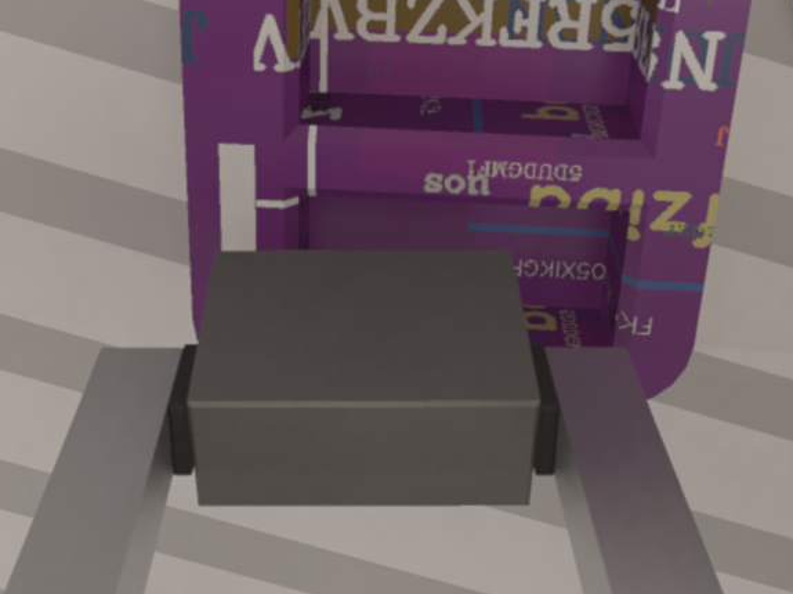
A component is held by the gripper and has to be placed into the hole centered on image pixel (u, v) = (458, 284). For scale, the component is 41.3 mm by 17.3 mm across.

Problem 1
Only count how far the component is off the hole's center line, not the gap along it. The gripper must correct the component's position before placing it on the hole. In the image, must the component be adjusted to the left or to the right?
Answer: To the right
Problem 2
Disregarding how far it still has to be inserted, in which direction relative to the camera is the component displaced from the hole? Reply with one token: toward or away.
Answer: toward
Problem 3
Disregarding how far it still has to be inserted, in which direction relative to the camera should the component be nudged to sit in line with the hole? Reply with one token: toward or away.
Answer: away
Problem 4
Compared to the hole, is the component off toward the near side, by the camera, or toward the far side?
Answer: Toward the near side, 1.8 mm.
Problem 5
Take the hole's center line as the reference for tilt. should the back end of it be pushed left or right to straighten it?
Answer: left
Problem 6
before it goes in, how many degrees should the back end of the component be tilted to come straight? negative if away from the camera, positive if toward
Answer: +8°
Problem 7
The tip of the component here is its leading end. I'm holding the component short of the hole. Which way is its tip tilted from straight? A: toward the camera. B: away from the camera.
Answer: A
